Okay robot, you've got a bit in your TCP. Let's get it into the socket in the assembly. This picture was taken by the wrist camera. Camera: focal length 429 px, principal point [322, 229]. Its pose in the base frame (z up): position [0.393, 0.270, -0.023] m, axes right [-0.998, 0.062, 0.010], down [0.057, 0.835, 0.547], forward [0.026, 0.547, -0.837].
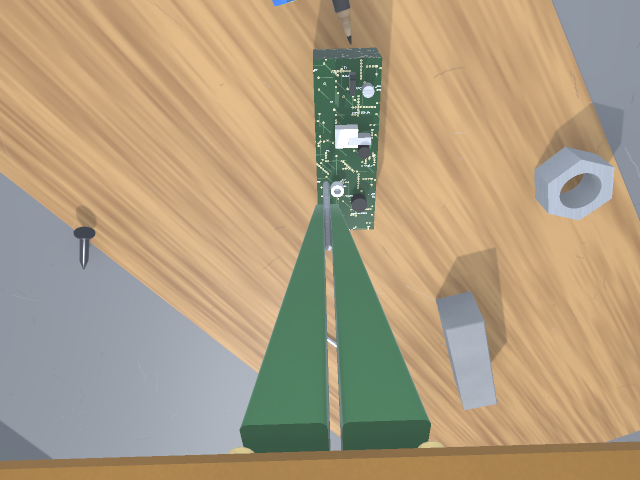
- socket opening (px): [337, 191]
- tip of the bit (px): [326, 183]
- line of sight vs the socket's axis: 28 deg
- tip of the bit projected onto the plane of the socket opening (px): [326, 183]
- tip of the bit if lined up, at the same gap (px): [337, 191]

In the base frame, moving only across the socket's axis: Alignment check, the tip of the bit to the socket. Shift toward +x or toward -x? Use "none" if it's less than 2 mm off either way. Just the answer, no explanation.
-x

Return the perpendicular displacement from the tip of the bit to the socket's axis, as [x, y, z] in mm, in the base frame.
[-5.3, 4.7, 0.0]

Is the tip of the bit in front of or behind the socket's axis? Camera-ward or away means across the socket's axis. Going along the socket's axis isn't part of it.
in front

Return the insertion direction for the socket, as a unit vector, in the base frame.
[0.00, 0.00, -1.00]

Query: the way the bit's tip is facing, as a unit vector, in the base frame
[0.00, 0.00, -1.00]

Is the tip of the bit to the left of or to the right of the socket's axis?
left

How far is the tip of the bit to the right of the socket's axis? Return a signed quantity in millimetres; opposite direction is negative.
-5.3

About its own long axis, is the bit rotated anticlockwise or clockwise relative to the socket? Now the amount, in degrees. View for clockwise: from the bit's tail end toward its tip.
Unclear from this view: somewhere between 17 deg clockwise and 26 deg anticlockwise. I'd look again from closer, or from another side.
